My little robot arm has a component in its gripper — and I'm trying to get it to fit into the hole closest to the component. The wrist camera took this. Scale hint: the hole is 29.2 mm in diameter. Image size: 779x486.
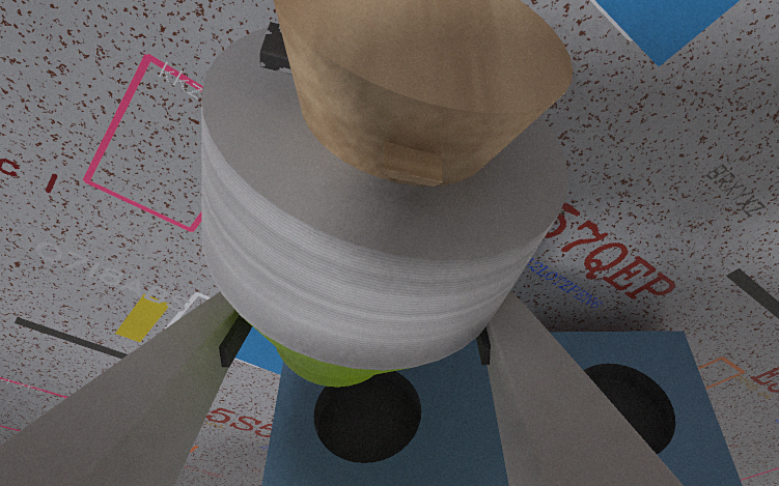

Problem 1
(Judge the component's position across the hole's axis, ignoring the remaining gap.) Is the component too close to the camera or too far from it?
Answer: Too far
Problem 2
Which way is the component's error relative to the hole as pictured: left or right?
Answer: Left
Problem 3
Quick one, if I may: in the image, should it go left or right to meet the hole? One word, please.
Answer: right
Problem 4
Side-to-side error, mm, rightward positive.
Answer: -5.5 mm
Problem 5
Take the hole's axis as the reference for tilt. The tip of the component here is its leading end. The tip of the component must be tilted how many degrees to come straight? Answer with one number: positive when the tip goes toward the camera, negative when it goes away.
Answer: +4°
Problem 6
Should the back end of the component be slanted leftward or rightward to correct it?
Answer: It should be slanted leftward.
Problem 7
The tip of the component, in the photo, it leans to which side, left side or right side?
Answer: left
